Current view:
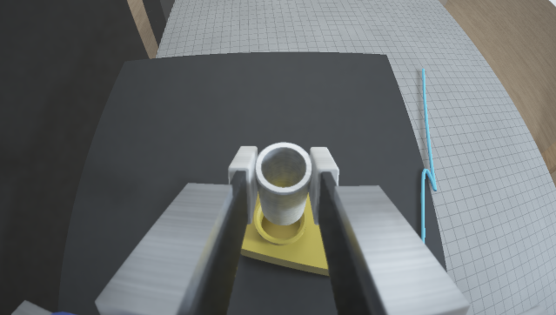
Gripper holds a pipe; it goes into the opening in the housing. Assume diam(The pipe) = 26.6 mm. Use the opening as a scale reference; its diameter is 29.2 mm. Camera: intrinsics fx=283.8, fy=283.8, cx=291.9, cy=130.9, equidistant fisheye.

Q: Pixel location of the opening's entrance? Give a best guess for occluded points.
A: (280, 217)

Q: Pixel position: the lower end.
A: (282, 204)

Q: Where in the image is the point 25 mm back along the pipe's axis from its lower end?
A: (283, 189)

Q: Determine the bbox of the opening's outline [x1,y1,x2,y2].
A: [259, 198, 301, 237]

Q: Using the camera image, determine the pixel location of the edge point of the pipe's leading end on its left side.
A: (261, 204)

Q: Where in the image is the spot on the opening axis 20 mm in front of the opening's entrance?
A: (280, 208)

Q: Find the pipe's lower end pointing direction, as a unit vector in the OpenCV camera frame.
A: [-0.04, 0.56, 0.83]

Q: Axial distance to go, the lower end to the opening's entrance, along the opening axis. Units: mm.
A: 24.8 mm

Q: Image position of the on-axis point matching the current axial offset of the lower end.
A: (280, 206)

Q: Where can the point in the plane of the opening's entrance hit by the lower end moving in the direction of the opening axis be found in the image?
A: (282, 216)

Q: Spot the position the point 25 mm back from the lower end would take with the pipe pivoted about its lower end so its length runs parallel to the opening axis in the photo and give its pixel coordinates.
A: (282, 189)

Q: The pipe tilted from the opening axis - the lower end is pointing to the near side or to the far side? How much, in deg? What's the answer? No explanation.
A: 0 degrees

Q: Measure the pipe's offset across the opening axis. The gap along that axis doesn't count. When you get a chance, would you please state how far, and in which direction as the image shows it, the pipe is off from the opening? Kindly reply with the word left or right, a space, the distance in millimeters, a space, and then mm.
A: right 1.5 mm

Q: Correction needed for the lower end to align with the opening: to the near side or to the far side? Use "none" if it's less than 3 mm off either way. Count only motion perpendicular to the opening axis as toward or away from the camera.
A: none
